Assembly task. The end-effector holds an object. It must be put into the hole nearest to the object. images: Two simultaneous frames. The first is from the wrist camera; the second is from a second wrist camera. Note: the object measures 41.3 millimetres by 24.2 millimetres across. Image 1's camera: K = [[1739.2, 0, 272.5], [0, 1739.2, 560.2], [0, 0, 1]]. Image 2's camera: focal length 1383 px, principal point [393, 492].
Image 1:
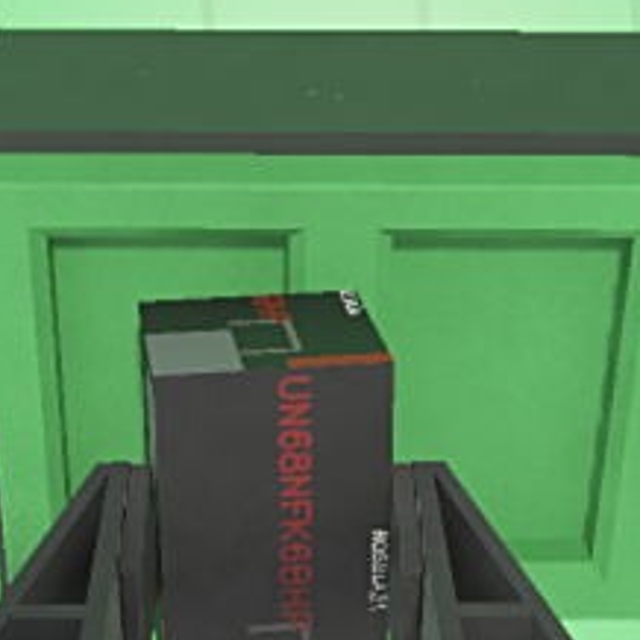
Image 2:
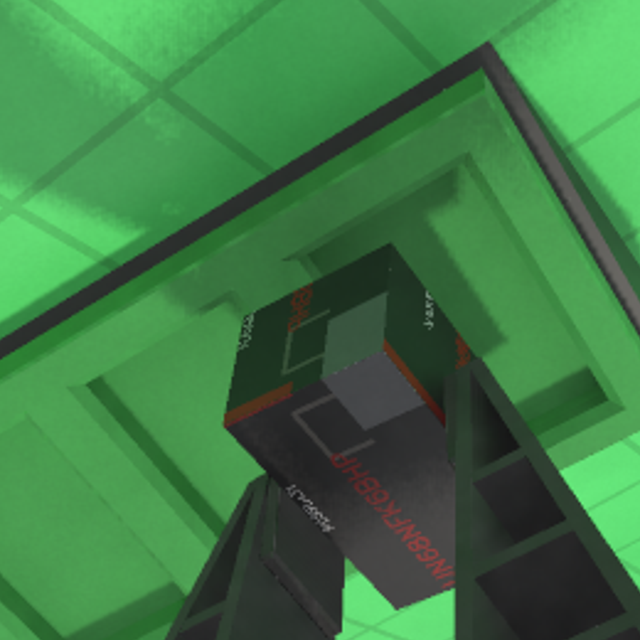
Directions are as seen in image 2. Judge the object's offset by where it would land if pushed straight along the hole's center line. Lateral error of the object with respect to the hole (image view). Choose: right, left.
Left

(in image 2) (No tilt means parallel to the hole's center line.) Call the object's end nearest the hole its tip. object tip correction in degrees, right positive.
-3

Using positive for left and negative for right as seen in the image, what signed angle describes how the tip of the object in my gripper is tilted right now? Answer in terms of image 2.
-3°

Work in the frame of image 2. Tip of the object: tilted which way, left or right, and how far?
3° to the right

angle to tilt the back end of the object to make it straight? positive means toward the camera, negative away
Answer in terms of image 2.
+10°

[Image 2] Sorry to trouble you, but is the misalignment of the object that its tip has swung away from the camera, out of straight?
No

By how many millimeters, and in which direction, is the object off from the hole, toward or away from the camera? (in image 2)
3 mm away from the camera

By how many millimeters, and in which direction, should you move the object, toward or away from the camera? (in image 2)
3 mm toward the camera
